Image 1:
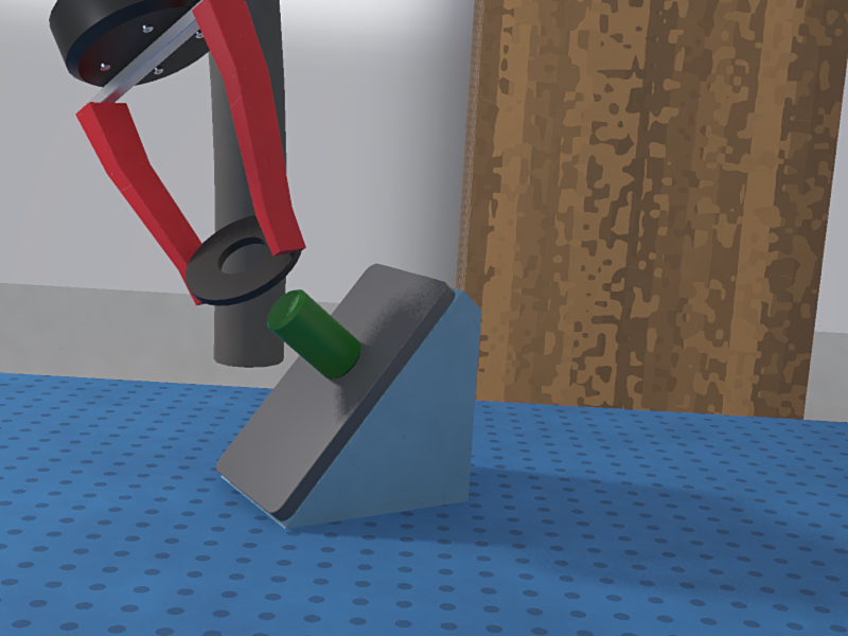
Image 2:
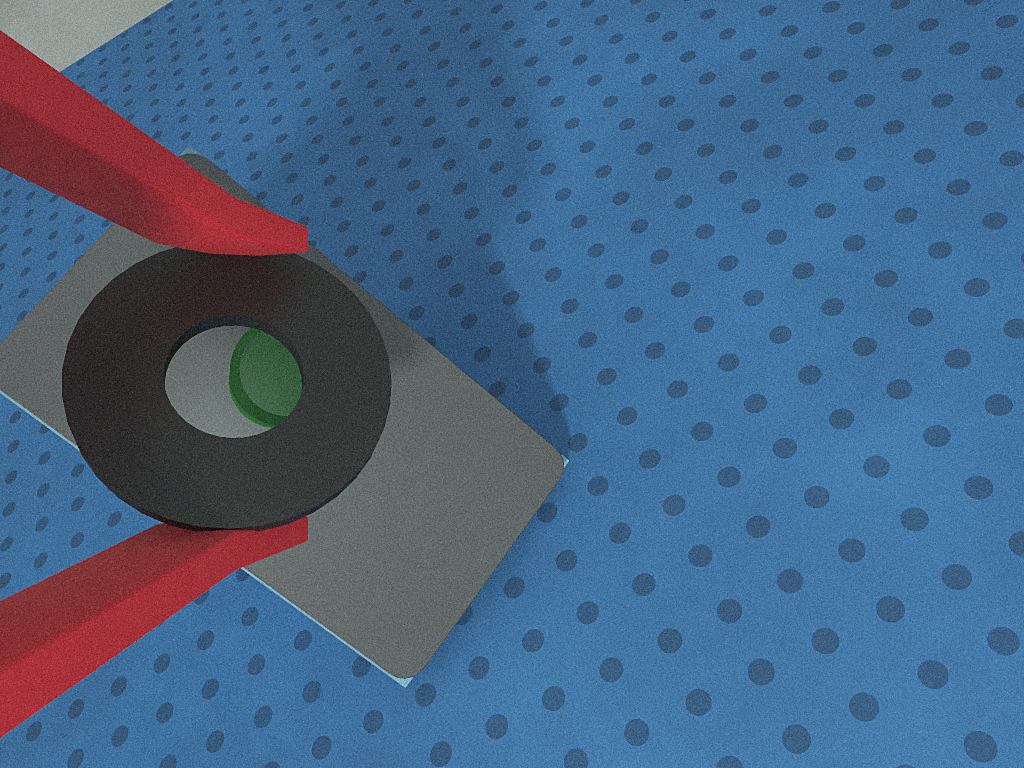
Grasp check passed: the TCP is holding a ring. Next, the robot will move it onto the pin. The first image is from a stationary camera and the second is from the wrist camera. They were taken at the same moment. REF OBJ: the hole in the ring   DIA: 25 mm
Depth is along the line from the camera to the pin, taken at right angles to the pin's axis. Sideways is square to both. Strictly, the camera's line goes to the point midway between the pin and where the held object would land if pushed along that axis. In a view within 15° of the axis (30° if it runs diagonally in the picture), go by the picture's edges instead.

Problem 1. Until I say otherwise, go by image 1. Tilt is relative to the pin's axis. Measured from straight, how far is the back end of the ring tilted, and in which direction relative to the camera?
14°, toward the camera
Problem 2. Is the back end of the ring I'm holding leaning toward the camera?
Yes.
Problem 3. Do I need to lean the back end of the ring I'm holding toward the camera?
No.
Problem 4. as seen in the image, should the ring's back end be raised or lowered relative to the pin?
it should be lowered.
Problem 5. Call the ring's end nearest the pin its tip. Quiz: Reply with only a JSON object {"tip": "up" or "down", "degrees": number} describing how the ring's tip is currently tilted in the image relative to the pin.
{"tip": "down", "degrees": 15}
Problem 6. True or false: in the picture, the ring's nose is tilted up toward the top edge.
False
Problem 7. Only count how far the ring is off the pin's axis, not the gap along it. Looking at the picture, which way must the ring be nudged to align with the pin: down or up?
Down
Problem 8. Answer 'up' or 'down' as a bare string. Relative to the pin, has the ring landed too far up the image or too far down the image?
up
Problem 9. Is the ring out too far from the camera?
Yes
